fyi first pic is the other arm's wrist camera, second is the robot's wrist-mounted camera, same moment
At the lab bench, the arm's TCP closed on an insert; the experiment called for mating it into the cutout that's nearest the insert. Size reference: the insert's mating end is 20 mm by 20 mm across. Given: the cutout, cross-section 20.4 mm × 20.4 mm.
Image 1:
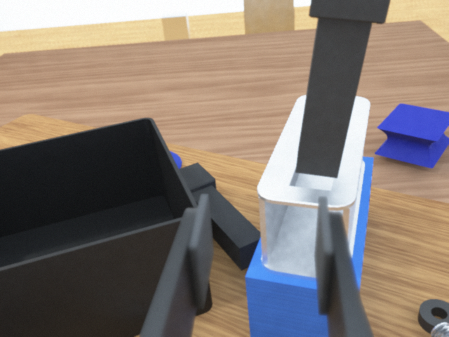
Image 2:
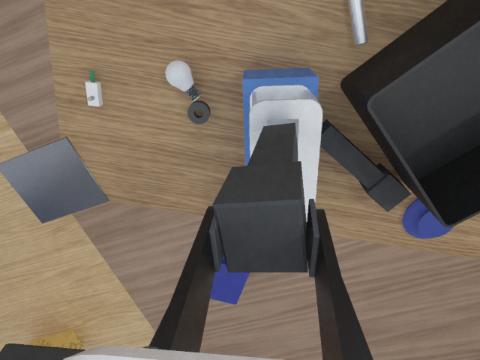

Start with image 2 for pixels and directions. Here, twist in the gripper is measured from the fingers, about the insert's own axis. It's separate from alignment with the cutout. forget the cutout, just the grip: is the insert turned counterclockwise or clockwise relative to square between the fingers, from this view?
counterclockwise
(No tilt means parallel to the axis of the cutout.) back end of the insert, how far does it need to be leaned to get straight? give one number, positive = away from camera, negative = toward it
+4°
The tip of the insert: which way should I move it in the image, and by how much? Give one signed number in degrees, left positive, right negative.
7°
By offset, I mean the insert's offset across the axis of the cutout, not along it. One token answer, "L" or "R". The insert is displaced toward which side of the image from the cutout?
L
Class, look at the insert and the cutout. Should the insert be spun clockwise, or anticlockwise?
clockwise
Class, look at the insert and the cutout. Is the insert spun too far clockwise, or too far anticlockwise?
anticlockwise
